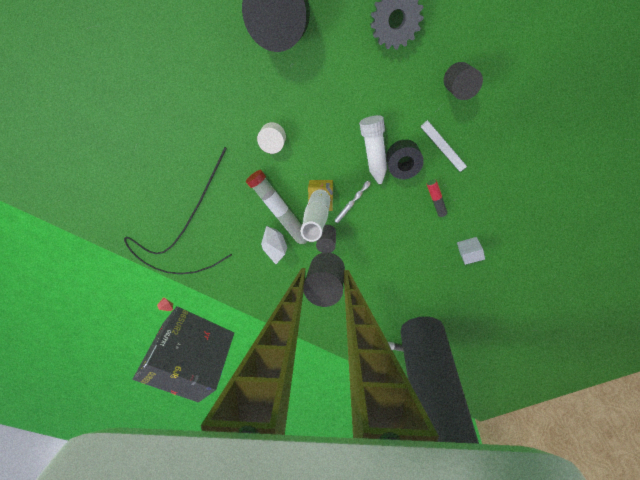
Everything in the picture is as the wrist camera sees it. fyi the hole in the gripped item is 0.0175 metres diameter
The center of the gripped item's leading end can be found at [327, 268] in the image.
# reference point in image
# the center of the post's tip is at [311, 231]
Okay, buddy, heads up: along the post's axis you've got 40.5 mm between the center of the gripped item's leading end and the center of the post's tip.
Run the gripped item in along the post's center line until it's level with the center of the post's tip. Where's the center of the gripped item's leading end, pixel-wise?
[330, 243]

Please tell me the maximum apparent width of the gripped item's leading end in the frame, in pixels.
35 px

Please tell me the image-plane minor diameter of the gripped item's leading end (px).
31 px

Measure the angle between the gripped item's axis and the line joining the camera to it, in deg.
28 degrees

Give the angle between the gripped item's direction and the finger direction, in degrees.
5 degrees

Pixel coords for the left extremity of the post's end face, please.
[300, 229]

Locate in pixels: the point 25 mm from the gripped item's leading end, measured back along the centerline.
[323, 288]

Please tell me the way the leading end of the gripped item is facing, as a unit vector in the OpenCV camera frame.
[0.11, -0.37, 0.92]

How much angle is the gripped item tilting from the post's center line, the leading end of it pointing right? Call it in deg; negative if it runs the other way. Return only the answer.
2

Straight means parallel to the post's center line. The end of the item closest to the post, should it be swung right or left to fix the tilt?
It should be swung left.

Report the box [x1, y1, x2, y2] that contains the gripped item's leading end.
[310, 252, 344, 283]

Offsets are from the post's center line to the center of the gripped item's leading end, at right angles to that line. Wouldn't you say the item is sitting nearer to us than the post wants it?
No

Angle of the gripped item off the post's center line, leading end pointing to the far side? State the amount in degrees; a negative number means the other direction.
0

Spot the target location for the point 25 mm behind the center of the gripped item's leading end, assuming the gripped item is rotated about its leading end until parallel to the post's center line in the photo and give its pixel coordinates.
[325, 288]
